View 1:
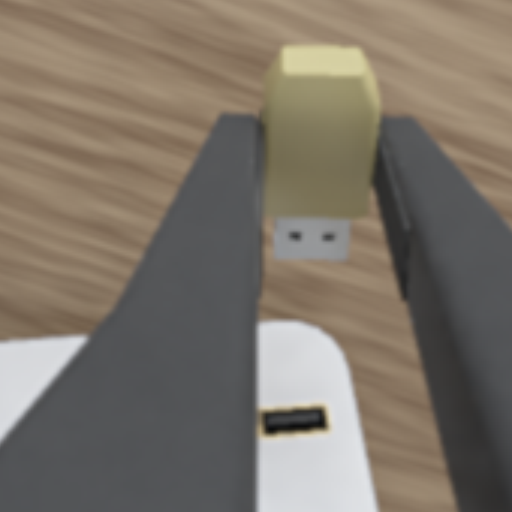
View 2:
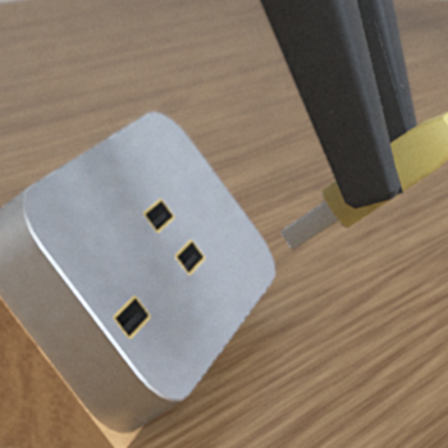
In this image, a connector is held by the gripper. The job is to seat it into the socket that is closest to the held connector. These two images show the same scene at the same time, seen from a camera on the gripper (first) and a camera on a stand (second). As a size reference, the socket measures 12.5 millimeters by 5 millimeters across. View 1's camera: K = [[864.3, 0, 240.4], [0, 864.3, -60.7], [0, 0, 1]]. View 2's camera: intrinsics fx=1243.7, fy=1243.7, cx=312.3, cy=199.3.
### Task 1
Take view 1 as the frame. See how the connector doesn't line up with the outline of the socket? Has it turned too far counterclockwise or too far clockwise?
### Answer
clockwise

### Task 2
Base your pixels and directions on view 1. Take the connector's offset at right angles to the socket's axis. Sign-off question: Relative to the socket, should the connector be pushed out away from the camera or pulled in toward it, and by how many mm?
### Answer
In toward the camera, 4.8 mm
